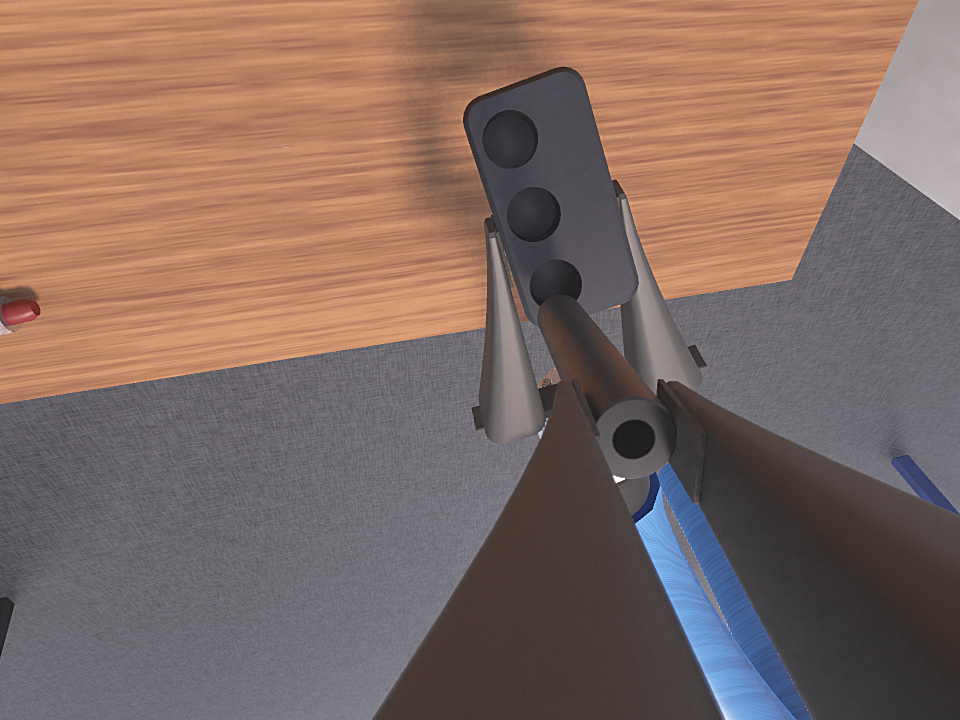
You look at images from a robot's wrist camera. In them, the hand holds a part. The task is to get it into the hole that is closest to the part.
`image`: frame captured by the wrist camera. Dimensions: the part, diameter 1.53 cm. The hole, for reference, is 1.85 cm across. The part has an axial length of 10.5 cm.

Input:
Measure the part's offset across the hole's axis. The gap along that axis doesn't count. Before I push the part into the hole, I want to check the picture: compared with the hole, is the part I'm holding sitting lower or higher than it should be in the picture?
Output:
lower
